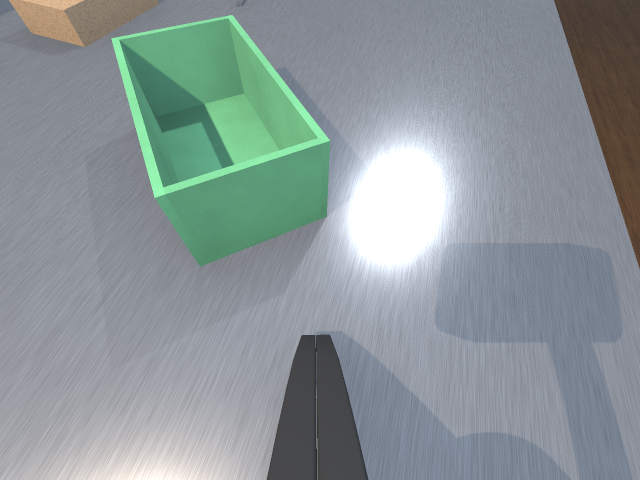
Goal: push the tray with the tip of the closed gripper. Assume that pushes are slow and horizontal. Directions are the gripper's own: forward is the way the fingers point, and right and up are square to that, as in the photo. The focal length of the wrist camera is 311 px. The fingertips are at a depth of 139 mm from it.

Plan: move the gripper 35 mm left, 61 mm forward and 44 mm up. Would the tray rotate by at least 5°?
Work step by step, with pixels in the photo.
The push goes from (315, 340) to (253, 209).
In the photo, it goes mostly up.
The center of mass is at (220, 134). Projected to the push's height, it's at (226, 153).
The push's line passes through the center of mass.
Pushing up, through the center of mass, slides it with almost no turn.
Answer: No.

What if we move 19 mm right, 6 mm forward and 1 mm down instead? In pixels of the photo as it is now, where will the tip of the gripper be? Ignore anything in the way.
(356, 332)
